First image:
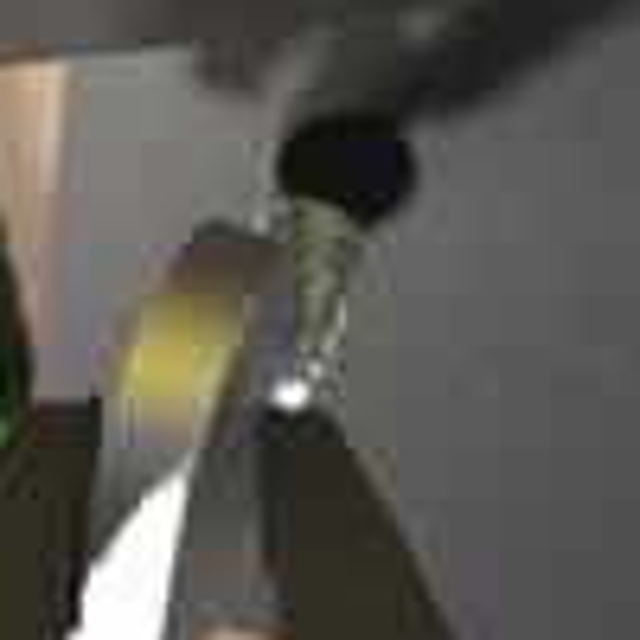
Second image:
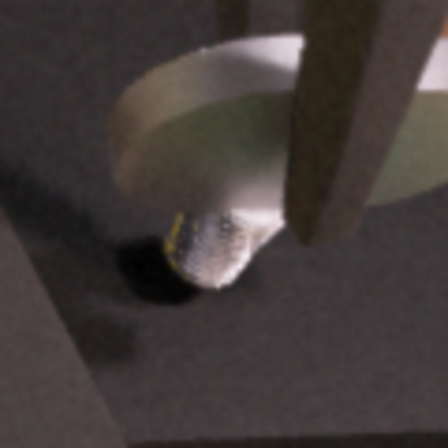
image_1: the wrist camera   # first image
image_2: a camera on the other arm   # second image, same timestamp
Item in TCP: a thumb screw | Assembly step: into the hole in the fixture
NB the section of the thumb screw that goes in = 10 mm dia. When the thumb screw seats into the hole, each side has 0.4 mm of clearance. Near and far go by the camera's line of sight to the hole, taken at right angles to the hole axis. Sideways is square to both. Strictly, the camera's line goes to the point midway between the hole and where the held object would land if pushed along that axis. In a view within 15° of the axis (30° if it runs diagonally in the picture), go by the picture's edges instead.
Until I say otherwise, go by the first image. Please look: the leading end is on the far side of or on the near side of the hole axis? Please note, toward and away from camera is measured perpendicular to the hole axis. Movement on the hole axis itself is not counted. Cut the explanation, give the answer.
Far side
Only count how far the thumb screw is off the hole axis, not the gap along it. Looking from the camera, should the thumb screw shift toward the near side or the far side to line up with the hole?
Near side
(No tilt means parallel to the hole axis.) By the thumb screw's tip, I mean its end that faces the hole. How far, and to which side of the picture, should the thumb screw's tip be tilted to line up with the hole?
11° to the left
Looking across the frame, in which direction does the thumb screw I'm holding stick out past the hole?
To the left.
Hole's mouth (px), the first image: x=346, y=173
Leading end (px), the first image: x=310, y=247
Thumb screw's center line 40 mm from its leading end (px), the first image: x=143, y=566
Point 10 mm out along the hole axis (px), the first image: x=337, y=241
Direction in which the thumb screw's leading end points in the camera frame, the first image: [0.32, -0.61, 0.73]
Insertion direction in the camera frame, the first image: [0.14, -0.64, 0.76]
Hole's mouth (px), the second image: x=159, y=266
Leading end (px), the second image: x=202, y=250
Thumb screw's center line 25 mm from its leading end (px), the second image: x=277, y=159
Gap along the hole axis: 6.5 mm
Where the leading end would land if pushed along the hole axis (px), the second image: x=189, y=278
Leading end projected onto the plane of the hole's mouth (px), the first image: x=317, y=204
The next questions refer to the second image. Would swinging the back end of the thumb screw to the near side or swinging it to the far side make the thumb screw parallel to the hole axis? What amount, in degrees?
Far side, 9 degrees
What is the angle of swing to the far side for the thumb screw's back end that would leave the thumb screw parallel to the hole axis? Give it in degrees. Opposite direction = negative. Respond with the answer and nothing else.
9
